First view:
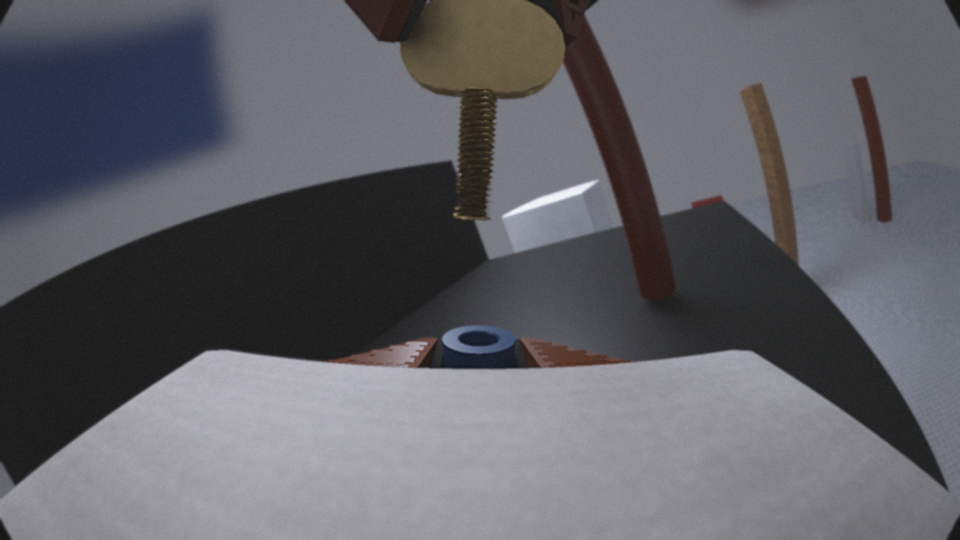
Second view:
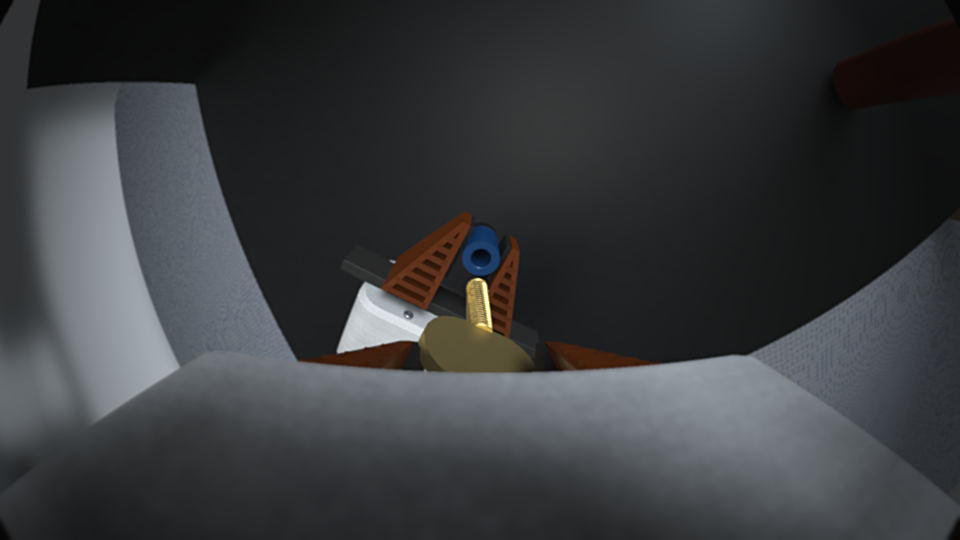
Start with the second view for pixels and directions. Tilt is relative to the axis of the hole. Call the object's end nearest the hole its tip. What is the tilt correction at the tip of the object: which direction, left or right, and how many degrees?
Right, 2°
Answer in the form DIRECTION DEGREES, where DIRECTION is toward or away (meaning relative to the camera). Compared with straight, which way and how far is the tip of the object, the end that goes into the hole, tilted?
toward 2
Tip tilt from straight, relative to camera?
2° toward the camera.
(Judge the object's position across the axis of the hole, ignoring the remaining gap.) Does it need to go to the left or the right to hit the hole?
right
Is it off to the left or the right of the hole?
left
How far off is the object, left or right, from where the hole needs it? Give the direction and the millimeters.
1.4 mm left
